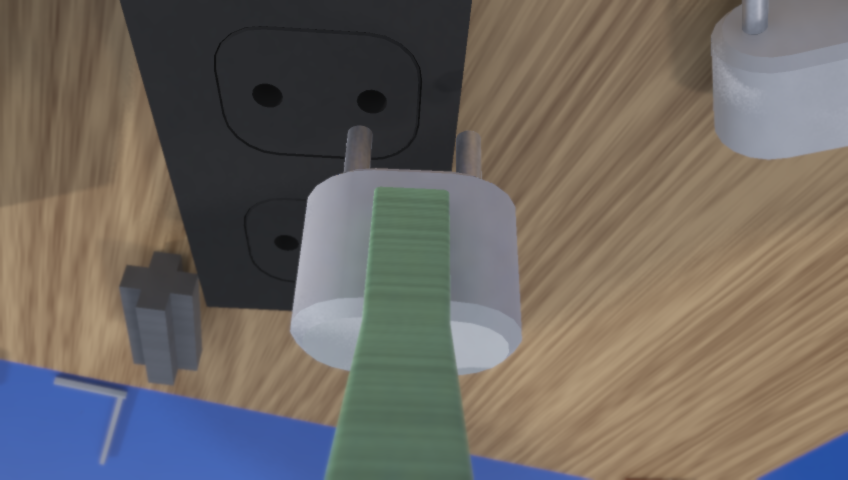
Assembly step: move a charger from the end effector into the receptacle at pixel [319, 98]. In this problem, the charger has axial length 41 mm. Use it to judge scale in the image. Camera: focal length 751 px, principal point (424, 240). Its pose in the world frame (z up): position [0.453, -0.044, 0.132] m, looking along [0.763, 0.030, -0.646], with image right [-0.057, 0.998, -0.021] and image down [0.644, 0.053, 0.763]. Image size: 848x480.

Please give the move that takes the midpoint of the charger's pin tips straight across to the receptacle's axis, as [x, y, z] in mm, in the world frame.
[0.1, -17.5, 0.0]
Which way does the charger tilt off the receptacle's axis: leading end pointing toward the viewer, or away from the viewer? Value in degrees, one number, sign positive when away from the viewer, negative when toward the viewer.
-7
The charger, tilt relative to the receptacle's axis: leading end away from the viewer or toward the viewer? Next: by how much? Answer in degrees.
toward, 7 deg
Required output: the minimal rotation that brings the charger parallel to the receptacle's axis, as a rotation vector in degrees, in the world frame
[0, -7, 0]
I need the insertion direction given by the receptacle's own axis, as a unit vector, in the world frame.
[0.00, 0.00, -1.00]
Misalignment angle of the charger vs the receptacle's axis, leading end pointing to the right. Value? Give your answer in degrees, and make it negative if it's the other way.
-1
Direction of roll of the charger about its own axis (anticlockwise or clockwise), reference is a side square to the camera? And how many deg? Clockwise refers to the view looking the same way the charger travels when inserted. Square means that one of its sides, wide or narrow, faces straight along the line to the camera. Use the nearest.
0 deg
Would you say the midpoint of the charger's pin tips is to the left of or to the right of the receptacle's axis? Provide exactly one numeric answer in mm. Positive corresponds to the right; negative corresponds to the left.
17
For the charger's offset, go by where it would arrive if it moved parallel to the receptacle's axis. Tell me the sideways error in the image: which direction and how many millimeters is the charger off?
Right, 17 mm
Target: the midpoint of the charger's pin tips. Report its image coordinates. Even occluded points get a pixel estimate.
(414, 134)
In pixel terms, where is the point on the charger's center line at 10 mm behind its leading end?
(412, 179)
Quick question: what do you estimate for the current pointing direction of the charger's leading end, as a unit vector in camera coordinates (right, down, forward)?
[0.02, -0.84, 0.55]
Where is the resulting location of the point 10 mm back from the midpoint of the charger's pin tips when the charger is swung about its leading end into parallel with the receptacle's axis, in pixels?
(412, 174)
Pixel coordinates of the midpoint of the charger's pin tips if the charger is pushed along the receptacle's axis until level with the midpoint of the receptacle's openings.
(415, 104)
